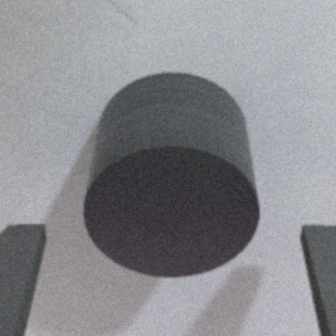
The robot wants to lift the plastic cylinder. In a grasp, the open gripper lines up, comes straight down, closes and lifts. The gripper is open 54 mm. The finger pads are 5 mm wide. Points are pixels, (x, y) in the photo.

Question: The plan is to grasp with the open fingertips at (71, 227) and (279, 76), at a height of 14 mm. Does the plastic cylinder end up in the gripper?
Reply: Yes
